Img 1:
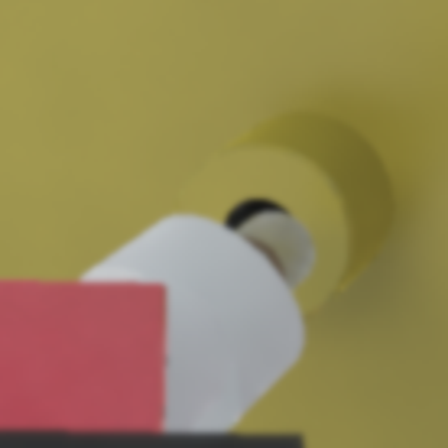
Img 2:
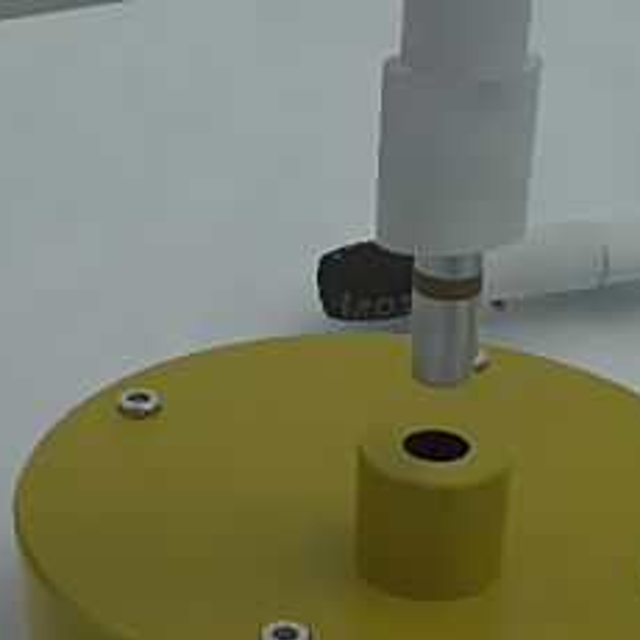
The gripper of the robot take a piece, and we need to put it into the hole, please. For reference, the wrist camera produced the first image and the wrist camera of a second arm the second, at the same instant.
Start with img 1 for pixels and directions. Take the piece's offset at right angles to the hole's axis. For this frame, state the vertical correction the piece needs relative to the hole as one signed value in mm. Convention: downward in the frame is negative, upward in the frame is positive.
-2.1 mm
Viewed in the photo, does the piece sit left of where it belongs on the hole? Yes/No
No
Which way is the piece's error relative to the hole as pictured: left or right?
Right
